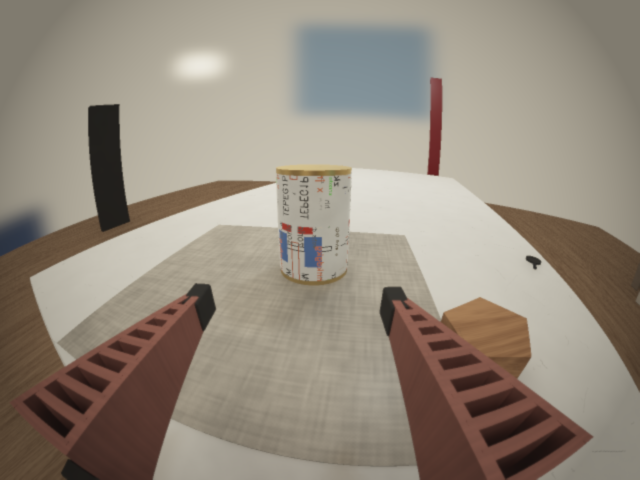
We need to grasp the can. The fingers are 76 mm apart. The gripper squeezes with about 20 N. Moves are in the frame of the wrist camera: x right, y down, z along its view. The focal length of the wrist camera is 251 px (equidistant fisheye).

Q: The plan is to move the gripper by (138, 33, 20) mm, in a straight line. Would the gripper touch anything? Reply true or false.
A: true

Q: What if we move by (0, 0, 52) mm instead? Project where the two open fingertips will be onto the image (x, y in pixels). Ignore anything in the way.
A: (245, 280) and (361, 281)

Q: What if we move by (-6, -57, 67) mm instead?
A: (243, 197) and (349, 197)
